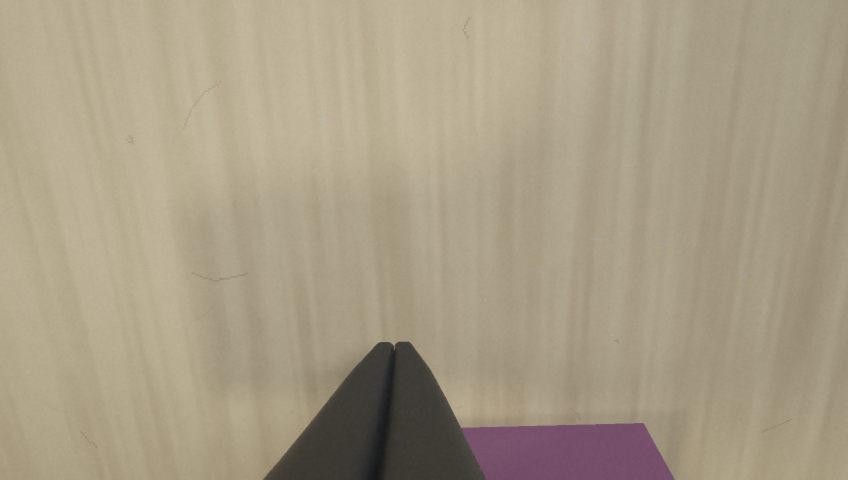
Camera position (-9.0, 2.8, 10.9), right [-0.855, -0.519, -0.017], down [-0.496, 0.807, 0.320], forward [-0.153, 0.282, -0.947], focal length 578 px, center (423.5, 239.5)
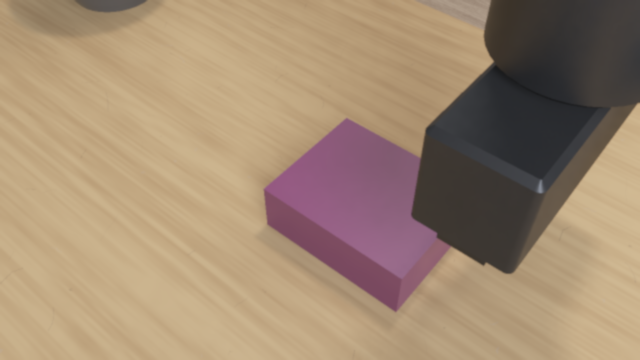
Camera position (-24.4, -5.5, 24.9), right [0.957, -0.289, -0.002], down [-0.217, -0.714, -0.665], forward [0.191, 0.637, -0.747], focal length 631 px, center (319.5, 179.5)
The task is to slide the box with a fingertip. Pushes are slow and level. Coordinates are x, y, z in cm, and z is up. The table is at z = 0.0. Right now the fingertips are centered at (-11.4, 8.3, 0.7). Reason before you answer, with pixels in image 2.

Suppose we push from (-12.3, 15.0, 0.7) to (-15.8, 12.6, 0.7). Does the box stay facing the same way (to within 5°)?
Center of mass: (369, 207)
Path: (428, 158) to (380, 206)
Looking along the push, its line passes 0.1 cm left of the center of mass.
That leaves almost no lever to turn it.
Answer: Yes
